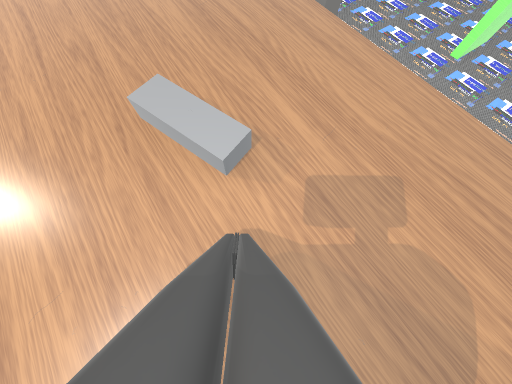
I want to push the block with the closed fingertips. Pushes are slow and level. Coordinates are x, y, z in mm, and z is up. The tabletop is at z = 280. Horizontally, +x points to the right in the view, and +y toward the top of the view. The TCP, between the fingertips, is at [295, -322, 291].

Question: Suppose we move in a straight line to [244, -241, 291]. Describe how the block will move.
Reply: It slides, and turns clockwise by about 10° (seen from above).

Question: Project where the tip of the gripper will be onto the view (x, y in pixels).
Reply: [160, 113]

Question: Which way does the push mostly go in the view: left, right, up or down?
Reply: up

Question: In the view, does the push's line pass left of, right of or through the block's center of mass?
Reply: Left of it
